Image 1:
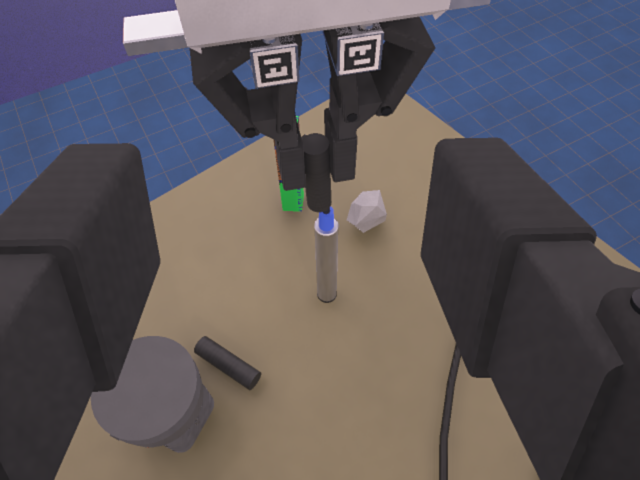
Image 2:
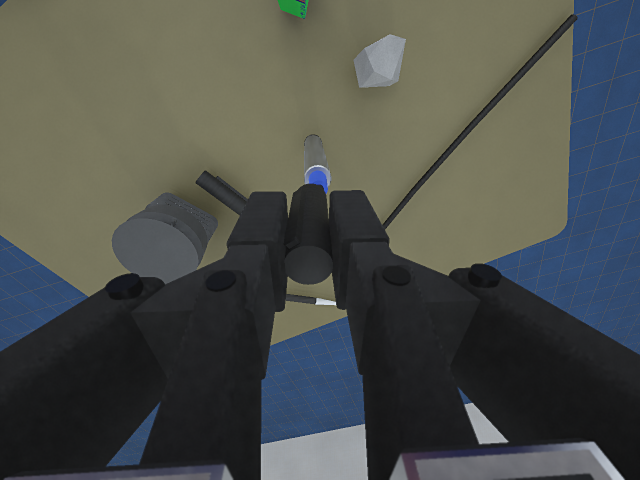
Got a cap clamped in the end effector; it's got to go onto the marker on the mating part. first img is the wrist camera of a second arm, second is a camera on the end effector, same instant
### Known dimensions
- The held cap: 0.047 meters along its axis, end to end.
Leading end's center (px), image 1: [319, 202]
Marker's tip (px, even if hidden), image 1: [326, 201]
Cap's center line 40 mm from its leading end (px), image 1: [315, 153]
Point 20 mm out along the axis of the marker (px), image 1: [325, 177]
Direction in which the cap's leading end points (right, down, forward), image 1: [0.06, 0.53, 0.85]
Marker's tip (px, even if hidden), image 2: [319, 196]
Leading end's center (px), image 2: [310, 198]
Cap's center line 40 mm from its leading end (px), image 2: [309, 251]
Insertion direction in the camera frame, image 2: [-0.05, -0.53, 0.85]
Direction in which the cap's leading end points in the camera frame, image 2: [-0.02, -0.54, 0.84]
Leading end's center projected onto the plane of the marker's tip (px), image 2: [310, 197]
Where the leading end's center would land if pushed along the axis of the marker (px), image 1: [319, 203]
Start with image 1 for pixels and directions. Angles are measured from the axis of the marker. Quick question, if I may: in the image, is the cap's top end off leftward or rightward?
It is off 1.7° leftward.
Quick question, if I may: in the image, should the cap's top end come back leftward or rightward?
It should come back 1.7° rightward.
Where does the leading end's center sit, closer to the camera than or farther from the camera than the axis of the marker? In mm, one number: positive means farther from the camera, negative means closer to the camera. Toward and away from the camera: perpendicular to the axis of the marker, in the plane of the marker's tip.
-1.2
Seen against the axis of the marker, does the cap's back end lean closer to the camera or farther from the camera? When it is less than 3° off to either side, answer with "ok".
ok
